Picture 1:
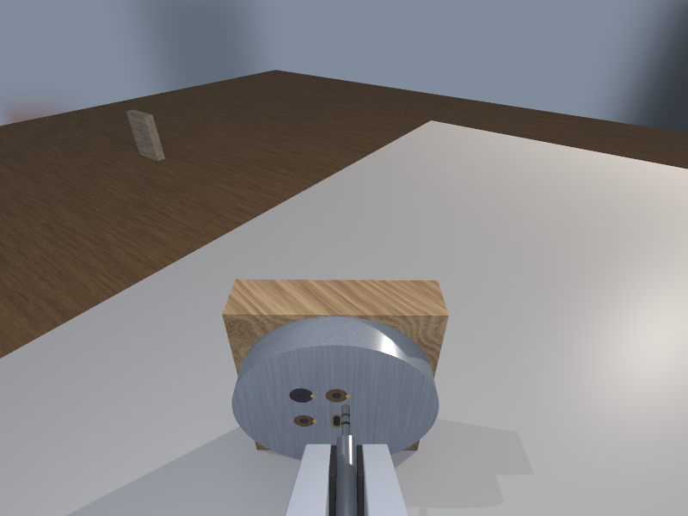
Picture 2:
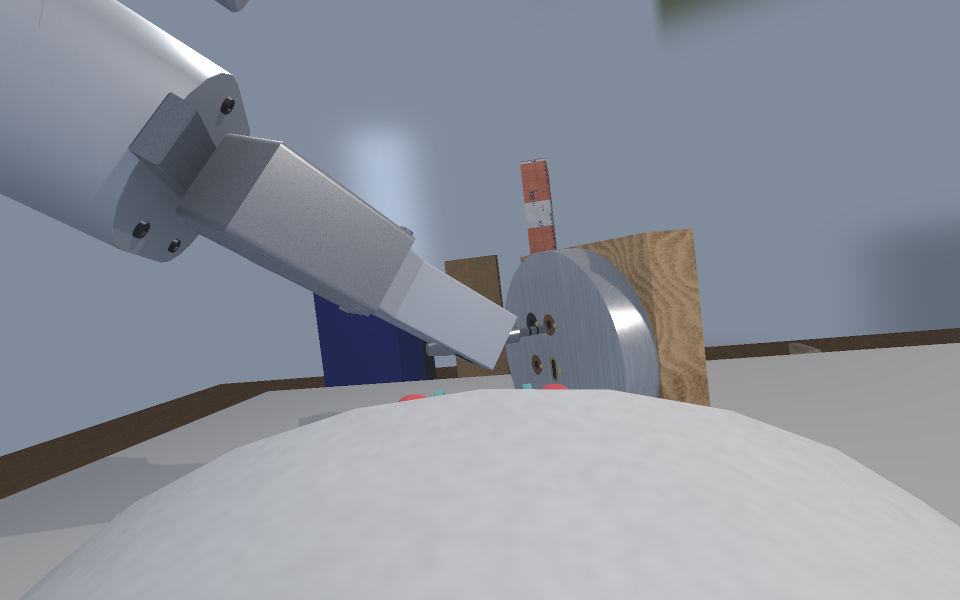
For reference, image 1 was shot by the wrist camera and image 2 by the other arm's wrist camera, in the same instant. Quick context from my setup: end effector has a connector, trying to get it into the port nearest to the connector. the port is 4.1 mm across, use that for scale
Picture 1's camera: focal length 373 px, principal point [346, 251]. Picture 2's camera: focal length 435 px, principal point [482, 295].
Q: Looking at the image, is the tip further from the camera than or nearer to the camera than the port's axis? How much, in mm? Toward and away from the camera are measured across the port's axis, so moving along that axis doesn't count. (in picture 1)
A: 0.6 mm further
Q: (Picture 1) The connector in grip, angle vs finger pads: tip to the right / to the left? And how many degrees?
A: 1° left
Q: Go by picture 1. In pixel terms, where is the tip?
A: [345, 406]
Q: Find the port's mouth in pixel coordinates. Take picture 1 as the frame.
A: [336, 395]
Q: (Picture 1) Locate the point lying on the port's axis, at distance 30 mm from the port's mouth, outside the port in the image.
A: [334, 470]
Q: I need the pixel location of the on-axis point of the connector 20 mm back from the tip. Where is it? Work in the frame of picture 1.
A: [346, 455]
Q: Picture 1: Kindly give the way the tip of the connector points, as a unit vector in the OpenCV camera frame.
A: [-0.01, -0.58, 0.82]
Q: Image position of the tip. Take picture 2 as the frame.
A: [545, 328]
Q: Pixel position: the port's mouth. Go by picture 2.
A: [549, 324]
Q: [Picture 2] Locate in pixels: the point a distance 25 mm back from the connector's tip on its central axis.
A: [492, 338]
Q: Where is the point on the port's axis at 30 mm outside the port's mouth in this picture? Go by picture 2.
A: [486, 335]
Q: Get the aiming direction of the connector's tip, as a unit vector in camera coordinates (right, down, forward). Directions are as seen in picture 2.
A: [0.91, -0.12, 0.41]
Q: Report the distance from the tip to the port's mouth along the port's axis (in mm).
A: 4.4
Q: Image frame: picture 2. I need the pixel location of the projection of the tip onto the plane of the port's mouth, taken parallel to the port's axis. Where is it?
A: [554, 326]
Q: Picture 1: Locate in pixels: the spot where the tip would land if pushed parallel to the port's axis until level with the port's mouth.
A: [345, 396]
